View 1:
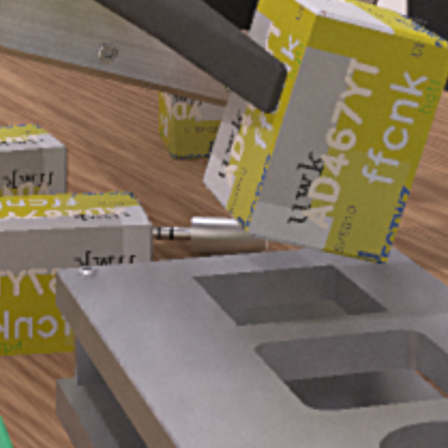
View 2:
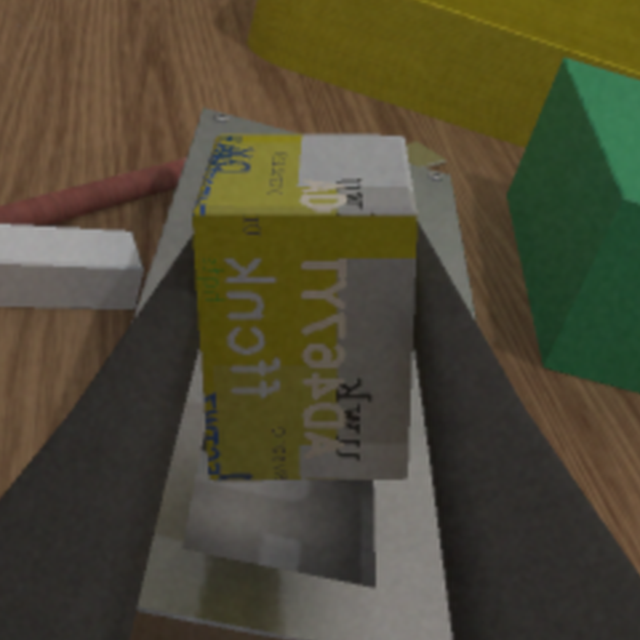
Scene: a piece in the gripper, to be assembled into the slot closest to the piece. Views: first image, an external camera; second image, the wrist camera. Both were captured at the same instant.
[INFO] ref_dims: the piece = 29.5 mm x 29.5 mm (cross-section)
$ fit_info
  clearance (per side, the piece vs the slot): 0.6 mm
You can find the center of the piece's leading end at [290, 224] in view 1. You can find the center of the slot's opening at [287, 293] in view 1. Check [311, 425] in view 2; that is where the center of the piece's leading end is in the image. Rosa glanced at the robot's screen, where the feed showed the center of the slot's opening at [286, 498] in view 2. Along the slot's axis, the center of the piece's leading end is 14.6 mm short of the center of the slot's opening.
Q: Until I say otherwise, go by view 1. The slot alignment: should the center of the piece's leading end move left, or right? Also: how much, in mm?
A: Left, 0.4 mm

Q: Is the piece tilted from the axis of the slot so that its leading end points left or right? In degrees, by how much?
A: Left, 17 degrees

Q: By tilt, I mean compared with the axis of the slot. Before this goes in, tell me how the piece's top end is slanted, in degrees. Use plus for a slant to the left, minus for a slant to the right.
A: -17°

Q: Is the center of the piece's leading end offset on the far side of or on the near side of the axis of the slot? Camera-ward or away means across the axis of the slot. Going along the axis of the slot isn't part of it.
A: Near side
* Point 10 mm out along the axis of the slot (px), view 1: [288, 244]
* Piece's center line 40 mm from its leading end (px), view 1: [352, 32]
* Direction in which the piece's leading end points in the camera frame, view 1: [-0.29, 0.95, 0.10]
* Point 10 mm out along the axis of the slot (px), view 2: [302, 453]
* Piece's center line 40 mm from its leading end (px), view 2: [308, 197]
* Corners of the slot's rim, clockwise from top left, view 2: [207, 418], [373, 455], [376, 588], [182, 548]
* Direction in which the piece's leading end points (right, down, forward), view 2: [-0.01, 0.90, 0.43]
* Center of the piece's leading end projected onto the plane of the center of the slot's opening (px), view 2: [288, 490]
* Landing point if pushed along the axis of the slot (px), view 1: [289, 296]

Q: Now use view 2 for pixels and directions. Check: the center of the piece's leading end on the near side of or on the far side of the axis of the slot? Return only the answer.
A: Far side

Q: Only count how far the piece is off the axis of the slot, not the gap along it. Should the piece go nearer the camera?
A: Yes
